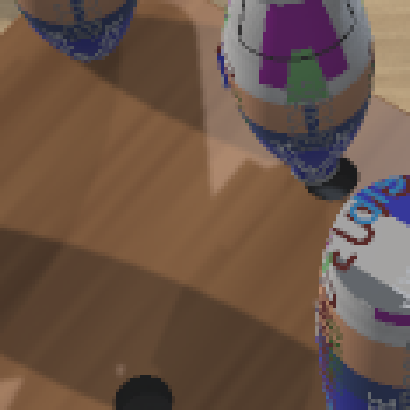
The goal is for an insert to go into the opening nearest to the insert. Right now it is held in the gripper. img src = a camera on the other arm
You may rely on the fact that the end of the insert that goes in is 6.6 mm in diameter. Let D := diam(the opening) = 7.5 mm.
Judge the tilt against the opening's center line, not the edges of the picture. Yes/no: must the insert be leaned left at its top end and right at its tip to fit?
no
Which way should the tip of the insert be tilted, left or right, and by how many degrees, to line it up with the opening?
Left, 1.5 degrees
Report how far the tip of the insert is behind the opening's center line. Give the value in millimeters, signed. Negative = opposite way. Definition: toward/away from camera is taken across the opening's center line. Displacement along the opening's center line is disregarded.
1.1
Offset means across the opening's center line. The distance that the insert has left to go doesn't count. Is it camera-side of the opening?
No.
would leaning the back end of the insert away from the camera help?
no
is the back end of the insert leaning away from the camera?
yes
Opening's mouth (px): (331,177)
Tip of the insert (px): (314,165)
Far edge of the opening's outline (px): (329,154)
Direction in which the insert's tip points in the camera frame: [0.05, 0.60, 0.80]
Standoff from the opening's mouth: 1.6 mm
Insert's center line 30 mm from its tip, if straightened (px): (302,33)
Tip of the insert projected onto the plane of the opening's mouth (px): (314,172)
